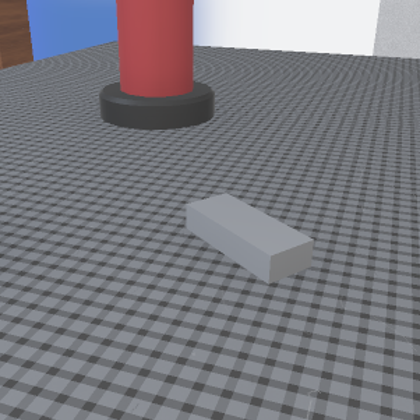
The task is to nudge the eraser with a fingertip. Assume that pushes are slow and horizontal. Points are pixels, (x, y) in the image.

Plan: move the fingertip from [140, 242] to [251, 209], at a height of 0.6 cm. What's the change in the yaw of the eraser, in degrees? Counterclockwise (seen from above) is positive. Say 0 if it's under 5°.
-55
